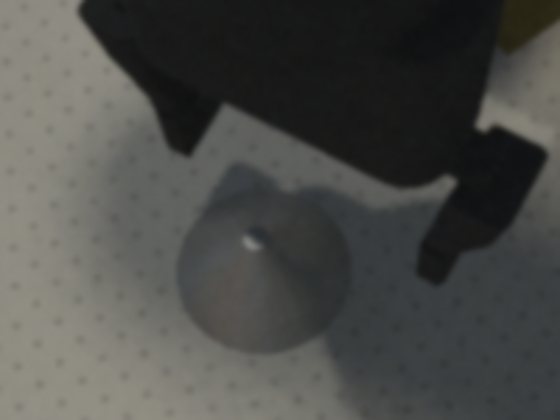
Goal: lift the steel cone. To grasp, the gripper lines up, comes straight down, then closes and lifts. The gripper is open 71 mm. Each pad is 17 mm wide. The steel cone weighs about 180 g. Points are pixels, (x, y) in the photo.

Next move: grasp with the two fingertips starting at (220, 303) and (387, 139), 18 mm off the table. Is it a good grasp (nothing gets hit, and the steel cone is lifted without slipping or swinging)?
No.
